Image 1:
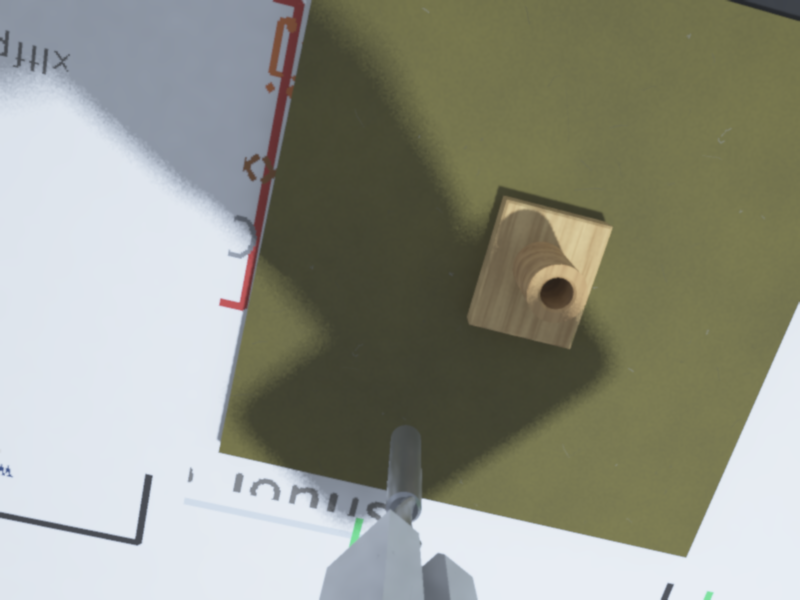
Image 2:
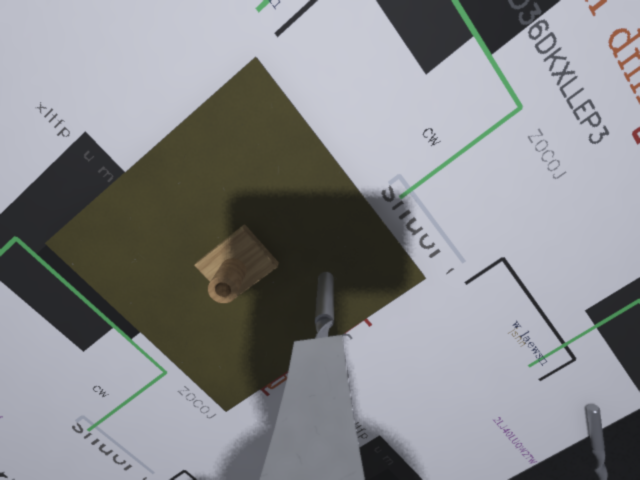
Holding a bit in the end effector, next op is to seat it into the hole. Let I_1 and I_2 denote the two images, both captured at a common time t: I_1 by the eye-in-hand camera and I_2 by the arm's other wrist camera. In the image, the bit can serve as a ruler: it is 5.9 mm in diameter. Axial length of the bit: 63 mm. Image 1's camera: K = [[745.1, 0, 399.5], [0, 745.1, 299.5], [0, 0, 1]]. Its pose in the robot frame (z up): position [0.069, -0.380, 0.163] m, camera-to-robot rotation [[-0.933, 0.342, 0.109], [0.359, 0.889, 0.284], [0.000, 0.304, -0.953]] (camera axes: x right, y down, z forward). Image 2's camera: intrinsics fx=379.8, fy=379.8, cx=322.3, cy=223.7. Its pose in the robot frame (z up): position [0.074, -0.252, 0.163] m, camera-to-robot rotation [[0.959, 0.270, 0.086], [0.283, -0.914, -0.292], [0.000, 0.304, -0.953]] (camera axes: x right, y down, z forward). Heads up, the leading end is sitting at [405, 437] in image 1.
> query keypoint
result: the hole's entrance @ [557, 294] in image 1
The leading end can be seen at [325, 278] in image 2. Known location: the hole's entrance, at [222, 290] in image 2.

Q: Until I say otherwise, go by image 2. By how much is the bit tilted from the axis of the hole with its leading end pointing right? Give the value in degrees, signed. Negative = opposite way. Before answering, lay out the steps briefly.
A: Leading end at [325, 278]
30 mm back along its center line: [324, 326]
If it were straight, that would be at [326, 320]
The difference has a component of 0.7 px left
At about 3.2 px/mm, that's 0.7 / 3.2 = 0.2 mm
Its tail end leans asin(0.2 / 30) = 0° that way
So: 0

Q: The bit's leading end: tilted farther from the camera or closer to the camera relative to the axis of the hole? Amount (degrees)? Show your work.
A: If it were straight, the bit would be seen about 26° from end-on
It's seen about 30° from end-on
Its tail end leans 30 - 26 = 4° farther from the camera, so its leading end points closer to the camera
So: Closer, 4°

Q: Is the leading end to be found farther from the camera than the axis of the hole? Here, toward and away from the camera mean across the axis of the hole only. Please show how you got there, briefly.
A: Image 2: leading end at [325, 278], hole at [222, 290]
Image 1: leading end at [405, 437], hole at [557, 294]
Let g be the gap along the axis, d the offset away from image 2's camera, and s the offset to the right in image 2
s ≈ 37.3 mm
In image 2 it looks -20.7 mm out along the axis: 0.51 g + 0.83 d - 0.2 s = -20.7
In image 1 it looks 7.5 mm out along the axis: 0.36 g - 0.91 d - 0.22 s = 7.5
Solving: g = 1.3 mm, d = -16.7 mm
So: No

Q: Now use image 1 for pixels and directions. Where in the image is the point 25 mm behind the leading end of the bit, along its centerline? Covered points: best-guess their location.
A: [404, 500]

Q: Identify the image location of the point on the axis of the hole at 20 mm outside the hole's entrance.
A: [582, 330]

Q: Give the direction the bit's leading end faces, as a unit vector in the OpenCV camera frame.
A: [0.02, -0.24, 0.97]

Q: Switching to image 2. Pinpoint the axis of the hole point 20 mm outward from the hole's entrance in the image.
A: [207, 317]

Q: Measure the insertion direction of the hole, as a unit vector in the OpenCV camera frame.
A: [0.00, -0.30, 0.95]

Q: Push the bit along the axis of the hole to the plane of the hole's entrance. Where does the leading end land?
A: [325, 276]

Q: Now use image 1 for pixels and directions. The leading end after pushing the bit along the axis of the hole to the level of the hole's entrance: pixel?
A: [405, 434]

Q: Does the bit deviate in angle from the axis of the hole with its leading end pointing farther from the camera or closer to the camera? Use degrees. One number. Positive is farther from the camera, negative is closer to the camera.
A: 4

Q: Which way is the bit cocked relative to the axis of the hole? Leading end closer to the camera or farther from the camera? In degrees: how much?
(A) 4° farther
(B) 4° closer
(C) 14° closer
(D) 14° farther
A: A
